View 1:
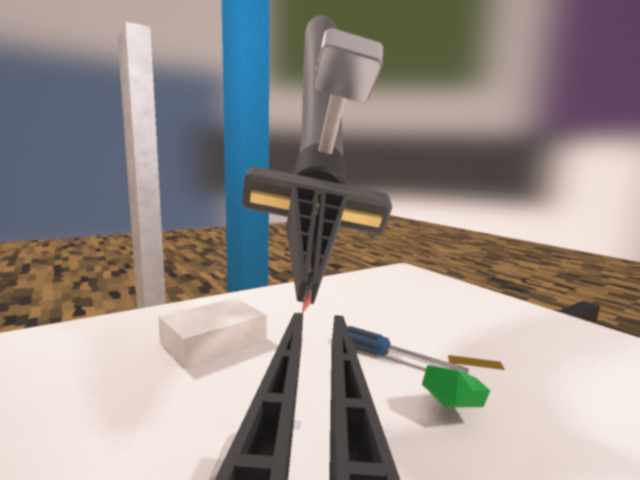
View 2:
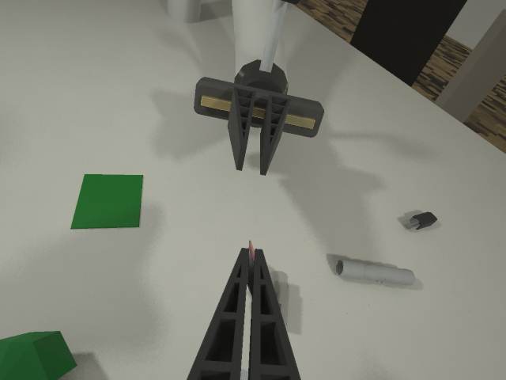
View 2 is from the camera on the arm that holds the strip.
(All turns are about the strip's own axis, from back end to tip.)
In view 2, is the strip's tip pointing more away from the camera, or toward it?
away

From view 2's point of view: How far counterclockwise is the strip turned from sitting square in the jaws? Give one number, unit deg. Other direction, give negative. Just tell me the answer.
+20
